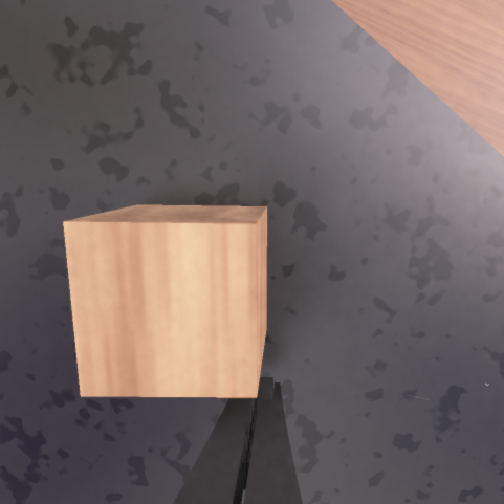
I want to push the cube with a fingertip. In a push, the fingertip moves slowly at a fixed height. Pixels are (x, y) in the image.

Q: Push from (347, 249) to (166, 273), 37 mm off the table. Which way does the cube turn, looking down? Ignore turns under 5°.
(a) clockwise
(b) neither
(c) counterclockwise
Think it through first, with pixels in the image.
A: In the image, it goes mostly left.
The center of mass is at (188, 286). Projected to the push's height, it's at (175, 301).
The push's line passes above the center of mass.
Pushing left, above the center of mass, turns it counterclockwise.
Answer: c
